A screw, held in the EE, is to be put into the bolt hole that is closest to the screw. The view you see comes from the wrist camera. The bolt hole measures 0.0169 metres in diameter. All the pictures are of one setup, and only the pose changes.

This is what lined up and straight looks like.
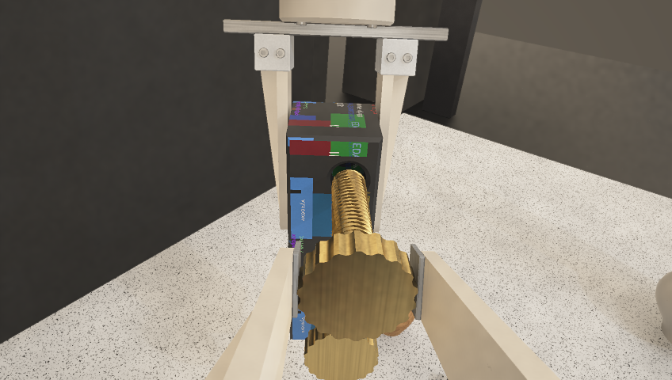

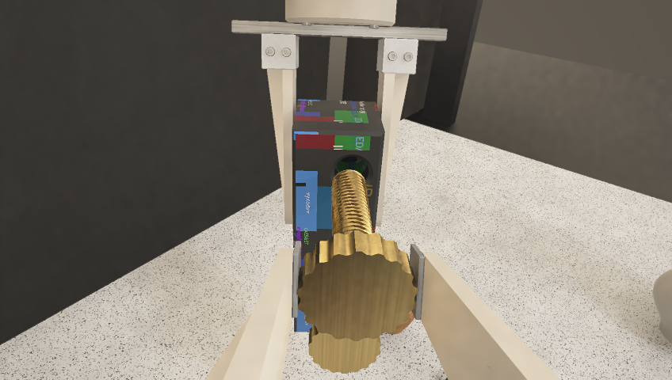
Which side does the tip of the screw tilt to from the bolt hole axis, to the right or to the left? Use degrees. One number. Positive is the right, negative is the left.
0
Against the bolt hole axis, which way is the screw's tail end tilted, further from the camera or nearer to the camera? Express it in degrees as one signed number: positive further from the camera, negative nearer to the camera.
1
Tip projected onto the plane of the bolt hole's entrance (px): (347, 172)
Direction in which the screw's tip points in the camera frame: [-0.01, -0.50, 0.86]
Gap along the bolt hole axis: 11 mm

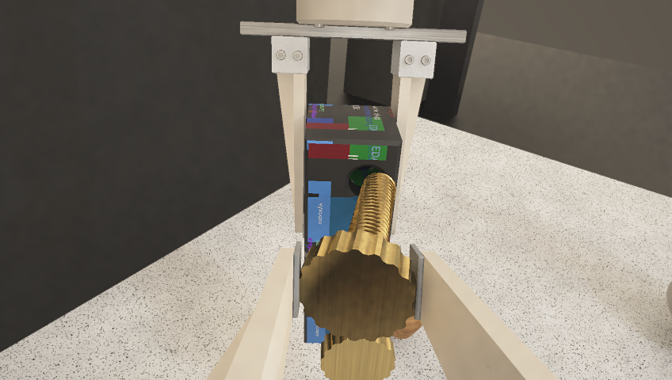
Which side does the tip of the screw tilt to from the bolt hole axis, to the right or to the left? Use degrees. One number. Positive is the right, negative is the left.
11
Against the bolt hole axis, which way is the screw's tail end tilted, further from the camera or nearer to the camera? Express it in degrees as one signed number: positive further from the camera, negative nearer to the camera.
-3
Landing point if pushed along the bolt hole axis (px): (378, 185)
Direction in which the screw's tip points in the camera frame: [0.19, -0.48, 0.86]
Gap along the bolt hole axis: 2 mm

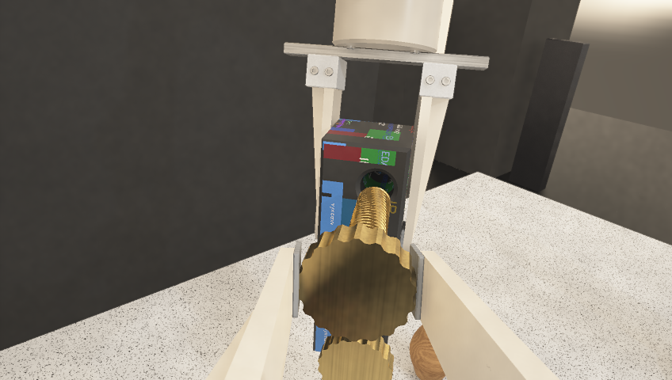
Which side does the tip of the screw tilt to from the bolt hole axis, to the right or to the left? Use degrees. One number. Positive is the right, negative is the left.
-2
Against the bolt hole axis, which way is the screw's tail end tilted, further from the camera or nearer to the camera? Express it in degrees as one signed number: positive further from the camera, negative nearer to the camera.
-1
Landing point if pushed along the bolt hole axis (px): (376, 193)
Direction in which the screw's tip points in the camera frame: [0.16, -0.36, 0.92]
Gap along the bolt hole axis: 10 mm

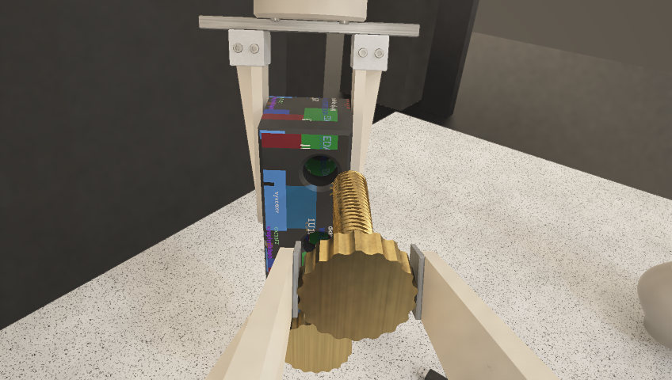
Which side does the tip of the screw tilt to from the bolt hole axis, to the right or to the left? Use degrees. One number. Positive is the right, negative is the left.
1
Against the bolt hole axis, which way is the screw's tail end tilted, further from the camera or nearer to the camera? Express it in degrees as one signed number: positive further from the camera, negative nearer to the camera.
0
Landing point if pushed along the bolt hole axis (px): (349, 175)
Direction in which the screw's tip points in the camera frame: [0.00, -0.50, 0.87]
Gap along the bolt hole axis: 9 mm
